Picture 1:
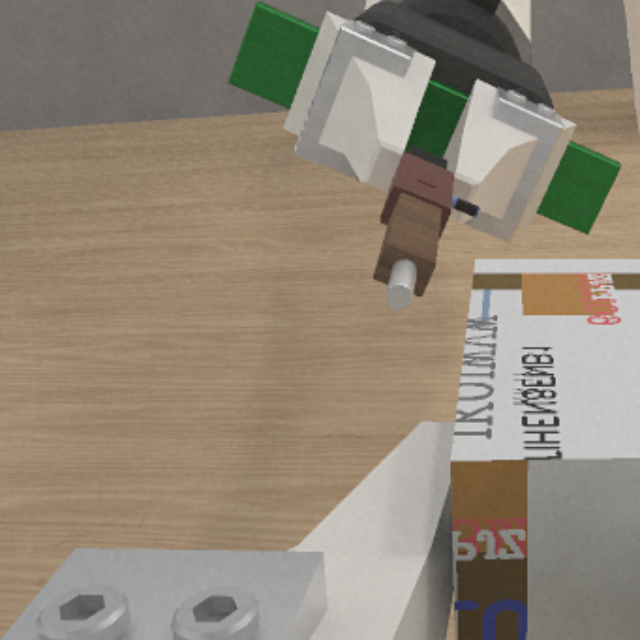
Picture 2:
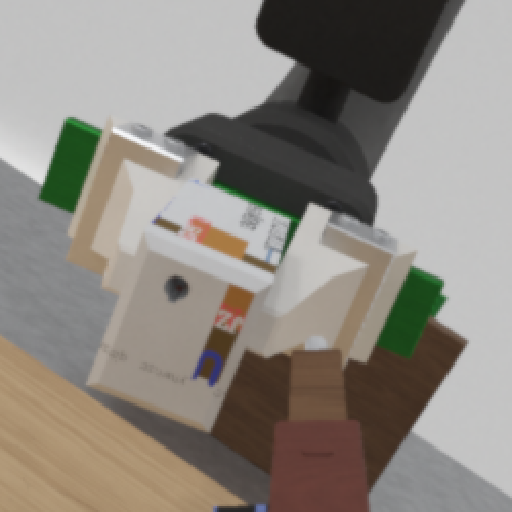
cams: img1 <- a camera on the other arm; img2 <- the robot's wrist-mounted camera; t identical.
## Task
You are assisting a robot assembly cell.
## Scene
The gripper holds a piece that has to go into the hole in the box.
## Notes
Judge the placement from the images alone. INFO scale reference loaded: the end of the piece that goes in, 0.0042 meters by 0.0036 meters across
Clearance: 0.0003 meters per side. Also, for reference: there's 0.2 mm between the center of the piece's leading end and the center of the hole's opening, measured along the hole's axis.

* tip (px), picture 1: [399, 296]
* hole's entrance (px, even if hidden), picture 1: [578, 297]
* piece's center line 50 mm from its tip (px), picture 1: [418, 199]
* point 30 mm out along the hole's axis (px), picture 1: [567, 233]
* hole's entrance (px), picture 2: [176, 288]
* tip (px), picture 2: [316, 345]
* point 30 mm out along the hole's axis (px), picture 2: [141, 347]
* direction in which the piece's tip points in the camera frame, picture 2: [-0.04, -0.33, 0.94]
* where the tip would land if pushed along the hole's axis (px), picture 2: [316, 345]
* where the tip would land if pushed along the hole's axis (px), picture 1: [399, 297]

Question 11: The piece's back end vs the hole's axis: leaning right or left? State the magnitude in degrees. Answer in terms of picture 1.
left, 2°

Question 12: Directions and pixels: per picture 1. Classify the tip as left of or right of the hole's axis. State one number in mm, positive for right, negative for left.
-24.3

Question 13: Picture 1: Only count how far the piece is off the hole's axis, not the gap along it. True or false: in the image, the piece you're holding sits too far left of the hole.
True

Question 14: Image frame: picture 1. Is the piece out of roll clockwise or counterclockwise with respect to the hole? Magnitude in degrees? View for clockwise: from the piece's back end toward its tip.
counterclockwise, 24°

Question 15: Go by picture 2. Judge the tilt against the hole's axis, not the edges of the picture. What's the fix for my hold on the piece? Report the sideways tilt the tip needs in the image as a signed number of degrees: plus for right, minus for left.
2°
